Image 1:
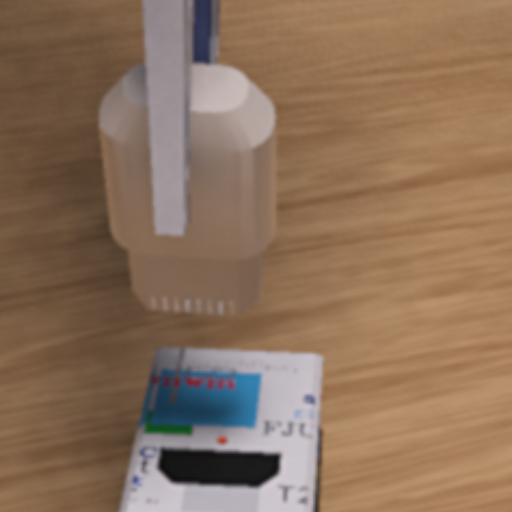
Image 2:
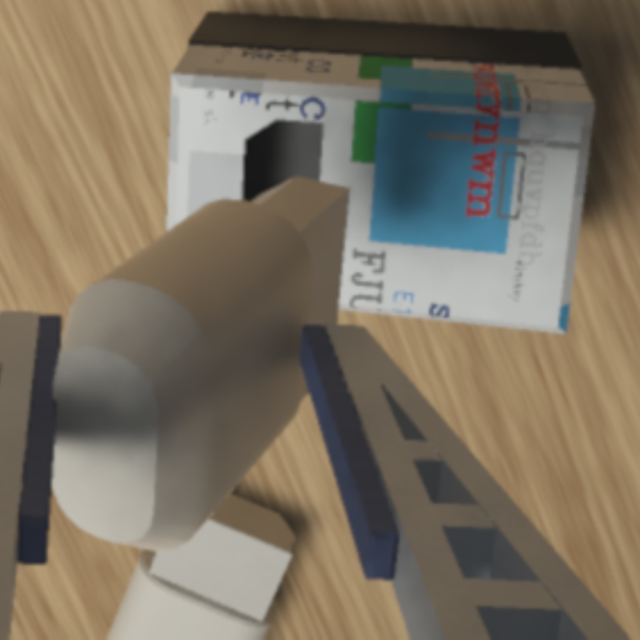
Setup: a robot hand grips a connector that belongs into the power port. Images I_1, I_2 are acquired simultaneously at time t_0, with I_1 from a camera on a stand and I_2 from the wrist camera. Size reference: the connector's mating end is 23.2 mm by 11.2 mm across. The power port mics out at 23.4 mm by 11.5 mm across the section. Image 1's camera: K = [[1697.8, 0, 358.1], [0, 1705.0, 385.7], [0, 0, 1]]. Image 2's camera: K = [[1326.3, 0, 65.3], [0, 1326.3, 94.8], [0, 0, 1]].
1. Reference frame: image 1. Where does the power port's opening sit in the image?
(218, 467)
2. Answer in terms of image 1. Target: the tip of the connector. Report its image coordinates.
(197, 290)
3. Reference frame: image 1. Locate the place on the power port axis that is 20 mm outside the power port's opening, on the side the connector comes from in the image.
(217, 379)
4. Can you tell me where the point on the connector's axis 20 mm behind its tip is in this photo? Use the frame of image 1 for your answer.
(192, 212)
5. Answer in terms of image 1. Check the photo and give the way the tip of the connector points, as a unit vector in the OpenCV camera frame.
[-0.04, 0.62, 0.78]
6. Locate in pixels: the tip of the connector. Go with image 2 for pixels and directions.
(298, 266)
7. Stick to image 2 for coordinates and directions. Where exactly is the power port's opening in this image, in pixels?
(280, 194)
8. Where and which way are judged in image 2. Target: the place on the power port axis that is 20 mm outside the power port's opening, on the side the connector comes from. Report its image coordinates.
(266, 245)
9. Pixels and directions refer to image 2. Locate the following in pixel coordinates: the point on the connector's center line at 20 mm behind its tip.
(230, 329)
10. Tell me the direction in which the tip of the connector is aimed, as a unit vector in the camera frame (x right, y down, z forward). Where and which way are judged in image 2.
[0.52, -0.24, 0.82]
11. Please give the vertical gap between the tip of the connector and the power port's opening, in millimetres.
35.6
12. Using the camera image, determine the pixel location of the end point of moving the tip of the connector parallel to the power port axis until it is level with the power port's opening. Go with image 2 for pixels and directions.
(317, 171)
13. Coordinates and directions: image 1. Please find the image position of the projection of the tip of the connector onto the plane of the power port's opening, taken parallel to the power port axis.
(199, 450)
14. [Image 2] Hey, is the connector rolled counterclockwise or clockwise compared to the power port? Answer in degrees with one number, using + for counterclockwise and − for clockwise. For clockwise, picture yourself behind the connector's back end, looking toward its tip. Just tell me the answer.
-1.5
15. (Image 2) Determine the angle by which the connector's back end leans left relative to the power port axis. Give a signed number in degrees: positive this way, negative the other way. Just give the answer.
17.1
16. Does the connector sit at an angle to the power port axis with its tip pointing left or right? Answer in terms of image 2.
Right
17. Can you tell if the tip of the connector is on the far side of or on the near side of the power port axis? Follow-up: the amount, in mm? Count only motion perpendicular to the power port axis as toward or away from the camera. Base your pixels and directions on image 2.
4.9 mm to the near side
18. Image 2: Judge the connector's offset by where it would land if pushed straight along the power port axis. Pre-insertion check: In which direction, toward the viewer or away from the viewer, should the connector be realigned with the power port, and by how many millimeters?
Away from the viewer, 4.9 mm
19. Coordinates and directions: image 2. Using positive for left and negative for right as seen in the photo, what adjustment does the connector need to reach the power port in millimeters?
+4.5 mm
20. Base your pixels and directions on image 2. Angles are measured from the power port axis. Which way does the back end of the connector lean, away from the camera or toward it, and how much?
Away from the camera, 3.0 degrees.
